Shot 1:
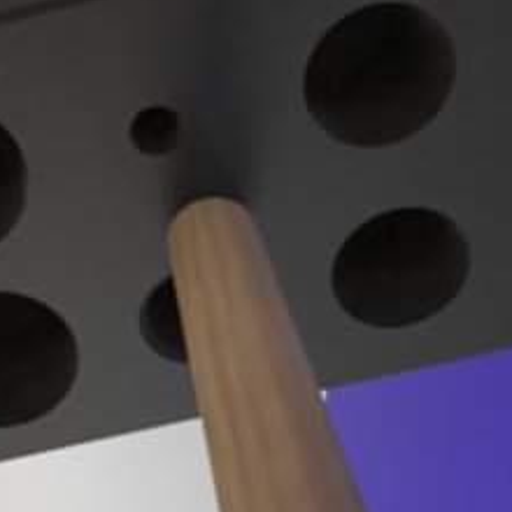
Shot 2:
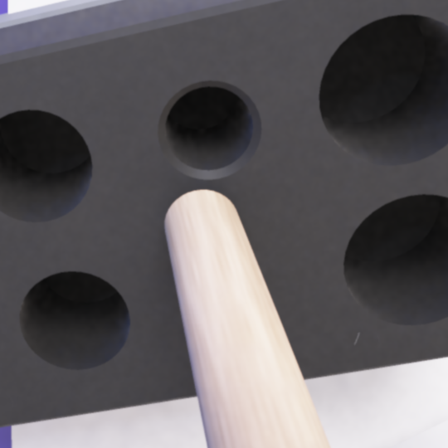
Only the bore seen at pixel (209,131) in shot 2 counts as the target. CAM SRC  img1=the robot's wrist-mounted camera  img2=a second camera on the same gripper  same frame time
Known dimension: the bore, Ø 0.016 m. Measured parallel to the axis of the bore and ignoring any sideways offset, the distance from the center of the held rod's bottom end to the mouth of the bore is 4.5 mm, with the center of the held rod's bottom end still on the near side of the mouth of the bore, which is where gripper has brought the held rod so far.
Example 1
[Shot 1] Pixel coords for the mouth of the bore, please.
[196, 316]

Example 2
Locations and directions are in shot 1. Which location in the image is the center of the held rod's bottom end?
[212, 239]

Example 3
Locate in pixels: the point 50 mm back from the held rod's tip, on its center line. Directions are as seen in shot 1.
[271, 444]

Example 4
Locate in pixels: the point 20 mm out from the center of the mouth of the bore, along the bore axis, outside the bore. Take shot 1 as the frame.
[219, 391]

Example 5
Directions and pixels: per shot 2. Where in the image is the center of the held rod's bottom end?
[201, 224]

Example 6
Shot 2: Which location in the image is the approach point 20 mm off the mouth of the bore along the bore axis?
[218, 165]

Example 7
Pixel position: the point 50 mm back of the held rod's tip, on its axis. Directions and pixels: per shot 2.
[249, 388]

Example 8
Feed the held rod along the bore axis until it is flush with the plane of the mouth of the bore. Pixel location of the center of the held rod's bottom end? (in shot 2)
[199, 215]

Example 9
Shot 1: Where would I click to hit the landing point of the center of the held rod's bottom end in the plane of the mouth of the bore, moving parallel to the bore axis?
[207, 225]

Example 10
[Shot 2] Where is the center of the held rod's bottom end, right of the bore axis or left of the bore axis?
Left

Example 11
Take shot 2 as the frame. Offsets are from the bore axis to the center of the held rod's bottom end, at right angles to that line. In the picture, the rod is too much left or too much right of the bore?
Too much left

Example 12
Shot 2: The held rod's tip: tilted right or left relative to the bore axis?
Left

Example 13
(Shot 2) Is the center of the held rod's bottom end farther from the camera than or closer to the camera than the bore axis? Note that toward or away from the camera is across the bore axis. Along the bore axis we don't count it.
Farther

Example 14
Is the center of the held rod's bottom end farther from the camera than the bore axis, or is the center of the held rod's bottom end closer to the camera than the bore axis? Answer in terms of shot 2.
Farther

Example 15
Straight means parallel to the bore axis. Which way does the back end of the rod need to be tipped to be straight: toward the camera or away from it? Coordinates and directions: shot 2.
The back end needs to be tipped toward the camera.

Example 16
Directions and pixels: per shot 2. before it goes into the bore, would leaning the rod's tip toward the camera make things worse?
yes
